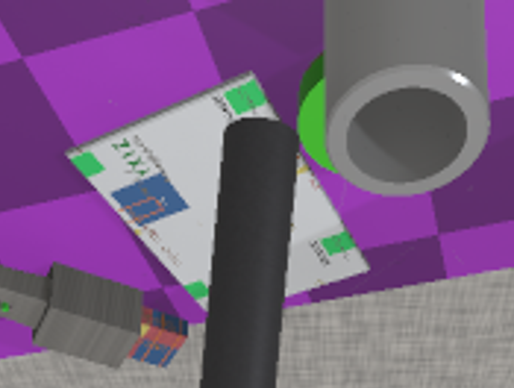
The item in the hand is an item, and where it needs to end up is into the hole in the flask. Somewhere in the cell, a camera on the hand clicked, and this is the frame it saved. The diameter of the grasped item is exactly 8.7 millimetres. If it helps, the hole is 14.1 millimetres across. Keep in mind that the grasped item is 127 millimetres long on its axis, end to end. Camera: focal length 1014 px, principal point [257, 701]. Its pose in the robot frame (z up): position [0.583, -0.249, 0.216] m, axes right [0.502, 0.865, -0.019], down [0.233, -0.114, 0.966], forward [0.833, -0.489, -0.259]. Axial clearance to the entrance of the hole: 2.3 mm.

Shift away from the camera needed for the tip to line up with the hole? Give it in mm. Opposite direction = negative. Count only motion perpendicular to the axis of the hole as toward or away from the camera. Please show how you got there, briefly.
Tip at [261, 137], hole at [406, 137]
Gap along the axis ≈ 2.3 mm
Pushed straight in, it lands at [262, 121]
Its miss has a component of 23.0 px toward the camera
Scale that way ≈ 6.95 px/mm
Offset = 23.0 / 6.95 = 3.3 mm
Final answer: +3.3
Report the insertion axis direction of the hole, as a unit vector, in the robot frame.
[0.00, 0.00, -1.00]
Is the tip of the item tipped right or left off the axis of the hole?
Right
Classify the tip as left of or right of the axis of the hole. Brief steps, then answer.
Tip at [261, 137], hole at [406, 137]
Gap along the axis ≈ 2.3 mm
Pushed straight in, it lands at [262, 121]
Its miss has a component of 144.1 px left
Scale that way ≈ 8.68 px/mm
Offset = 144.1 / 8.68 = 16.6 mm
Final answer: Left
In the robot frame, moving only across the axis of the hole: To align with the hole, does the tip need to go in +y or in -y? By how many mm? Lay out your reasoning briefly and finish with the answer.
Move right ≈ 16.6 mm, along [0.44, 0.90, 0.00]
Move away from the camera ≈ 3.3 mm, along [0.90, -0.44, 0.00]
y: 16.6 × 0.9 + 3.3 × -0.44 = 13.5 mm
Final answer: +y, 13.5 mm
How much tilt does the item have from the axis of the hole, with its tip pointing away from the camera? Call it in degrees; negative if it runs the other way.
-17
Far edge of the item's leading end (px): [265, 156]
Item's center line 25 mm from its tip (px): [240, 359]
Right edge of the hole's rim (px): [467, 135]
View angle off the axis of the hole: 46 degrees
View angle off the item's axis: 64 degrees
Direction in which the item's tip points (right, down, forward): [0.10, -0.99, -0.05]
